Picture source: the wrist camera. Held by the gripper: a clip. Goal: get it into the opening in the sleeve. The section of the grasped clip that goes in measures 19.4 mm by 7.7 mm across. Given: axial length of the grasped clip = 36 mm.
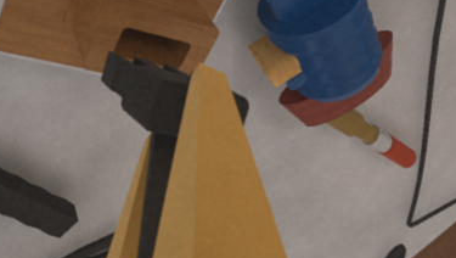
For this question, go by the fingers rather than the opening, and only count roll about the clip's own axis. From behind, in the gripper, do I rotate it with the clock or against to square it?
against
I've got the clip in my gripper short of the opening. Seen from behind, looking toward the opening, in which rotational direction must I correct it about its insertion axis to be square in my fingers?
Counter-clockwise
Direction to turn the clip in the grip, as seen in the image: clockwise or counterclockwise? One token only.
counterclockwise
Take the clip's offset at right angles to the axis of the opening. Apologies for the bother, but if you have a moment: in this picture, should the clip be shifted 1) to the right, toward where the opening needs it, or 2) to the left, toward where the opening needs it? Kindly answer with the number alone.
1
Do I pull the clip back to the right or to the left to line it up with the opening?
right
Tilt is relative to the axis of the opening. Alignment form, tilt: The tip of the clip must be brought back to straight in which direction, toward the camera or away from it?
The tip must be brought back 15° toward the camera.
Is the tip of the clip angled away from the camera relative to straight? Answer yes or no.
yes
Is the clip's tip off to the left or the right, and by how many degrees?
The left, 14°
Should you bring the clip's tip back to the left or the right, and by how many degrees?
The right, 14°
